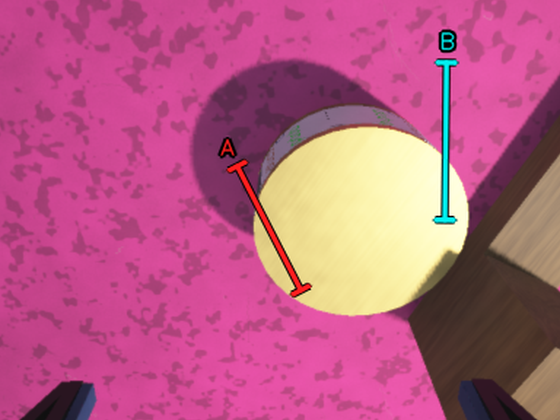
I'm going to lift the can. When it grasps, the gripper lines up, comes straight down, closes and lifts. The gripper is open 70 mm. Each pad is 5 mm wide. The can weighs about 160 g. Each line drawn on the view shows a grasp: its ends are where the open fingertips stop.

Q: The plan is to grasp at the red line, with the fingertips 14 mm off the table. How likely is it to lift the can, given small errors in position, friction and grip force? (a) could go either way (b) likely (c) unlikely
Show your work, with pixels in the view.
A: Open fingertips: (237, 166) and (300, 290)
Way in: clear.
The fingers overlap it by 21 mm from their tips.
They only catch its edge, so the first finger pushes it aside.
Answer: c
